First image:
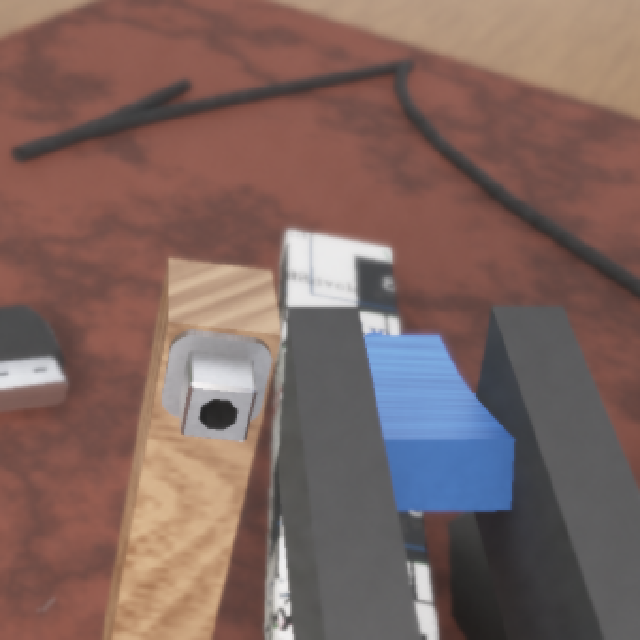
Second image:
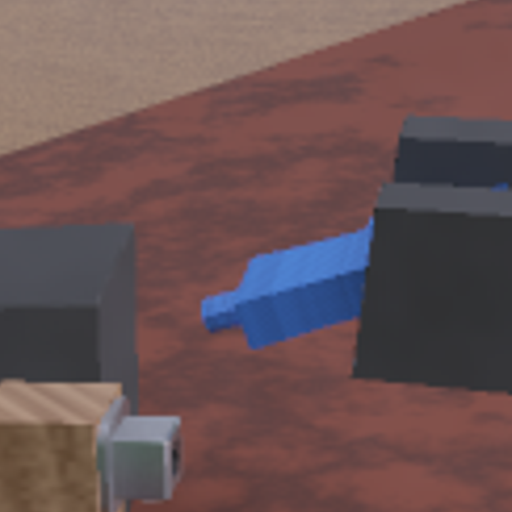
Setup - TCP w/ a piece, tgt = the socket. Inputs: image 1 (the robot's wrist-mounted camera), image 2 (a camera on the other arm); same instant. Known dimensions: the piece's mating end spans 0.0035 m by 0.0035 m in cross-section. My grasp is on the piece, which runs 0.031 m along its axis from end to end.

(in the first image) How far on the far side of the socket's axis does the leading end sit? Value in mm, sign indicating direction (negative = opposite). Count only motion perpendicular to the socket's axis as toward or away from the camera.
-6.0
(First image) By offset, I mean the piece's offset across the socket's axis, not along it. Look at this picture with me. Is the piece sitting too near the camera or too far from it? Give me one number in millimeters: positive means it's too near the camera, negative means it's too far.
+6.0 mm
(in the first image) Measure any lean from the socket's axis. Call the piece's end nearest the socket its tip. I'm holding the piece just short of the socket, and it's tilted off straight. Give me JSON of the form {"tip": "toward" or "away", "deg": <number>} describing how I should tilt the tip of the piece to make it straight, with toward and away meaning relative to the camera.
{"tip": "toward", "deg": 17.3}
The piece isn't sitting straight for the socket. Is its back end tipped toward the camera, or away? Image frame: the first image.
Toward
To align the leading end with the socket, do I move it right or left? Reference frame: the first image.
Left
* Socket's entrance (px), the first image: (218, 414)
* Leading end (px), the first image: (374, 348)
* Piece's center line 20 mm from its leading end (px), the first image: (413, 421)
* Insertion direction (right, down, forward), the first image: [-0.02, -0.45, 0.89]
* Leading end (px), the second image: (207, 316)
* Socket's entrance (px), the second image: (175, 459)
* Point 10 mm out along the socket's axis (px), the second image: (273, 461)
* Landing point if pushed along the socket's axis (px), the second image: (201, 316)
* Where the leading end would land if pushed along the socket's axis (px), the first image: (373, 344)
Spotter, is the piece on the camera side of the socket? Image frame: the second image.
No
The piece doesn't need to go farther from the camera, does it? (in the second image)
No, it doesn't.
